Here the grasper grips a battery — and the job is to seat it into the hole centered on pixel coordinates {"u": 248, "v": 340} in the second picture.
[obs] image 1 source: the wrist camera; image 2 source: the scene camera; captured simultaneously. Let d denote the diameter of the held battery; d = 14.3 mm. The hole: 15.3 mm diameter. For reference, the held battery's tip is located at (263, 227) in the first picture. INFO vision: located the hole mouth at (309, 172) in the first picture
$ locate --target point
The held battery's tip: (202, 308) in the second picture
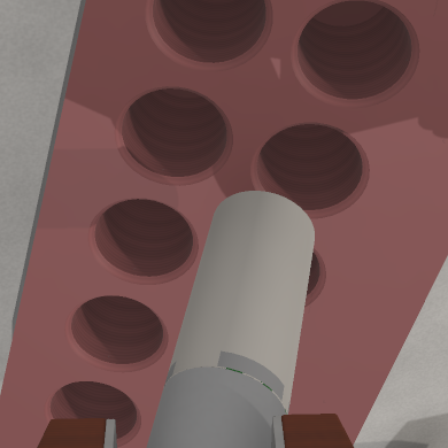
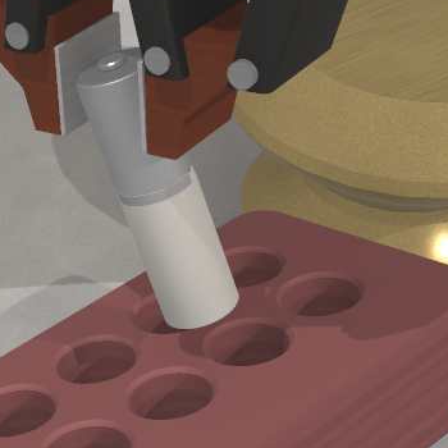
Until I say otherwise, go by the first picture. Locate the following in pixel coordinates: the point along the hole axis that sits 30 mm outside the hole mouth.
(318, 330)
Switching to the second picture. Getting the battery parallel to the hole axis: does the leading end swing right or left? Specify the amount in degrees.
left, 10 degrees
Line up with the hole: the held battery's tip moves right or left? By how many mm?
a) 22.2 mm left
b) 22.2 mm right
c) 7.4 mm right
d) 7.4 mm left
c
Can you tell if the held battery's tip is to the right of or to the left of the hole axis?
left
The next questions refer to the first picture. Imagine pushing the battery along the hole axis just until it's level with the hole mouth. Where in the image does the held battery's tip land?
(264, 191)
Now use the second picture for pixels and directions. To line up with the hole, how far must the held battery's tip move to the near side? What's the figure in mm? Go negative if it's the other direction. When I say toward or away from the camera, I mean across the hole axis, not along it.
0.5
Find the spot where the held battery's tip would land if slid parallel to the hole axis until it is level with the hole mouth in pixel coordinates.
(208, 345)
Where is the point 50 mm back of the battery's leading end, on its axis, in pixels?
(112, 65)
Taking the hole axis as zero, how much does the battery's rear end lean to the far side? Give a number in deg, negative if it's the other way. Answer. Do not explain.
0
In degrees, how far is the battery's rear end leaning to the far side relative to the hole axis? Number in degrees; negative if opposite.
0
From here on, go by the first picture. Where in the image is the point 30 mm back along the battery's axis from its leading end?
(221, 420)
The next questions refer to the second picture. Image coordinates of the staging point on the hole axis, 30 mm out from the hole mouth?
(227, 197)
